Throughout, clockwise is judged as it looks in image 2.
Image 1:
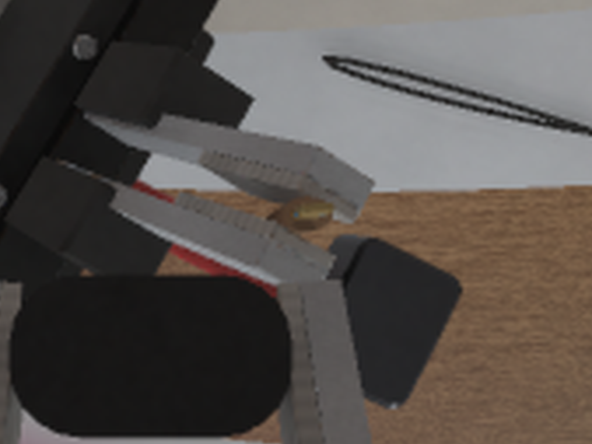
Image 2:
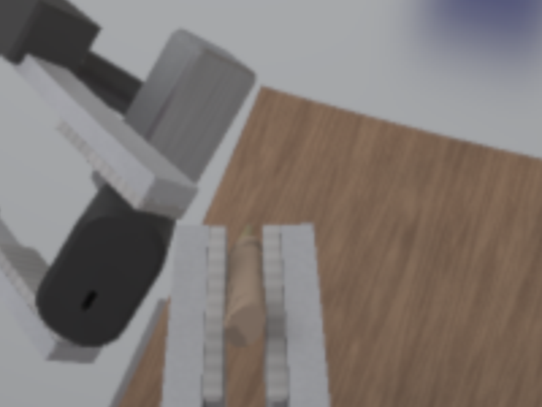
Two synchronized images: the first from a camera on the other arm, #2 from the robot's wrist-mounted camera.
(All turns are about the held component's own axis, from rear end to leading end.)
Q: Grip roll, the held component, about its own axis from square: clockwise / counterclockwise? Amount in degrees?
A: 29° clockwise

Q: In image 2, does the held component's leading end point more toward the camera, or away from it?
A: Away

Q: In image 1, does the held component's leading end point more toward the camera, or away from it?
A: Toward
